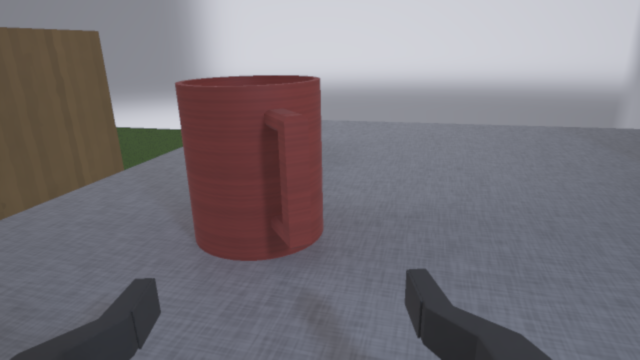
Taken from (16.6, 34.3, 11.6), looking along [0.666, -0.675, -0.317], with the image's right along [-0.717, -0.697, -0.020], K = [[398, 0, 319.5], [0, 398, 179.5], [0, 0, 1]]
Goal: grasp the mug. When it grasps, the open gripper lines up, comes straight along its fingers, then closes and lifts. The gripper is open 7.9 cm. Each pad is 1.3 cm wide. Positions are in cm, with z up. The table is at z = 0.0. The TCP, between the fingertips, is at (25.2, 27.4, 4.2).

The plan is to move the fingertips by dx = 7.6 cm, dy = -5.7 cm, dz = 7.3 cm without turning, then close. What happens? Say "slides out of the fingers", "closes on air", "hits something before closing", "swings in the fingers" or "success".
closes on air

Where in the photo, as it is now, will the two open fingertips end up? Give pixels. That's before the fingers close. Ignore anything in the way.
(179, 52) and (342, 49)

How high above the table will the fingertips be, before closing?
11.4 cm

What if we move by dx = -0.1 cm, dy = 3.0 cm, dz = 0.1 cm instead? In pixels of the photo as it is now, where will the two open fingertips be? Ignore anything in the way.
(51, 344) and (349, 332)

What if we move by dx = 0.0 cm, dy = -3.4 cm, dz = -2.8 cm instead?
(252, 318) and (448, 310)

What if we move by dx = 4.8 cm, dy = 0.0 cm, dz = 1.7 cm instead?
(96, 207) and (301, 201)
